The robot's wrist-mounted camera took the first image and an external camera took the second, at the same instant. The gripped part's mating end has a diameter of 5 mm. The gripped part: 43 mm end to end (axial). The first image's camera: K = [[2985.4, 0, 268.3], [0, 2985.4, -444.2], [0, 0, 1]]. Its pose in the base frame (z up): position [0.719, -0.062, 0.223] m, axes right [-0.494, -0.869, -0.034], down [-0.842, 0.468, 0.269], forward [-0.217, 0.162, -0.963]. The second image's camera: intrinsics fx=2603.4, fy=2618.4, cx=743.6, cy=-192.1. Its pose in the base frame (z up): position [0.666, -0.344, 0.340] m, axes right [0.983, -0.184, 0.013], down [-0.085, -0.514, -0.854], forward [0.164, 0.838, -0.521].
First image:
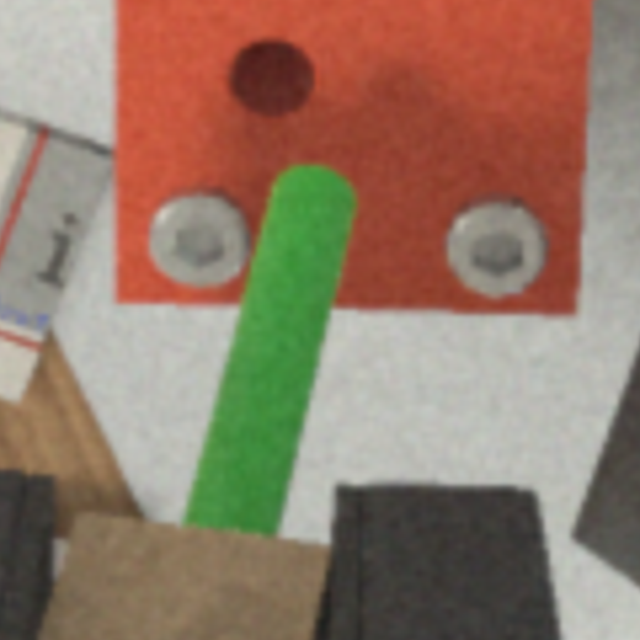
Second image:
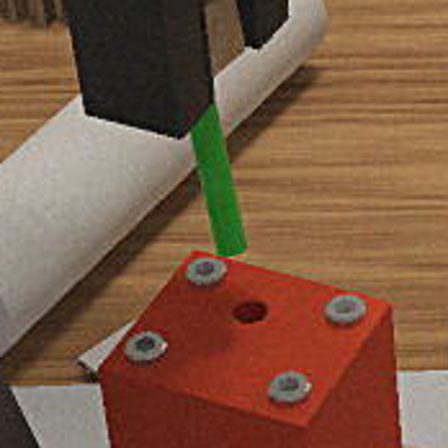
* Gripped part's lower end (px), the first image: [314, 198]
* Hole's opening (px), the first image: [272, 80]
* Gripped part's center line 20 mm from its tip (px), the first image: [251, 443]
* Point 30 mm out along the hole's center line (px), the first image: [253, 324]
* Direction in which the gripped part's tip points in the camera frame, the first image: [0.18, -0.46, 0.87]
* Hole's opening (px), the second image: [250, 311]
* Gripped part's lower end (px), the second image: [232, 249]
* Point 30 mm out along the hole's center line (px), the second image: [234, 165]
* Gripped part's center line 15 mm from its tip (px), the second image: [213, 164]
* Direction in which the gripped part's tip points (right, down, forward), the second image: [0.13, 0.93, 0.33]
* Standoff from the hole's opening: 1.54 cm
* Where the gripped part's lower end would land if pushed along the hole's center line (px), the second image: [240, 322]
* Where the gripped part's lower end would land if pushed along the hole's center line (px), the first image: [319, 82]
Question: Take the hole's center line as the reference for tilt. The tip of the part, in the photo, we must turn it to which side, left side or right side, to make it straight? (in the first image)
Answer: left
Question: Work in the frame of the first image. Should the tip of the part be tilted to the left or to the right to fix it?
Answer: The tip should be tilted to the left.
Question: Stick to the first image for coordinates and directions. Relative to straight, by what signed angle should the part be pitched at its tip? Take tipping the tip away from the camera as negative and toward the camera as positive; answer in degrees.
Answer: -12°
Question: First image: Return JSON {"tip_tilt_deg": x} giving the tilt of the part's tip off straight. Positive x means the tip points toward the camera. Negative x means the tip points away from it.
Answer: {"tip_tilt_deg": 12}
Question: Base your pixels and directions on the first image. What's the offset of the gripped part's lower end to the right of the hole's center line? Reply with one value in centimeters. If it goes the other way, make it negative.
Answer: +0.30
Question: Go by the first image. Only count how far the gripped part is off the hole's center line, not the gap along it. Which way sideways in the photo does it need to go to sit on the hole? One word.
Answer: left
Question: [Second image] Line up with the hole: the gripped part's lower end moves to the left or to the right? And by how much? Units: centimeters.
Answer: 0.17 cm right
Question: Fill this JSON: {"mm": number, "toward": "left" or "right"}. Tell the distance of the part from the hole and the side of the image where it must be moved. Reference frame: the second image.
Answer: {"mm": 1.7, "toward": "right"}
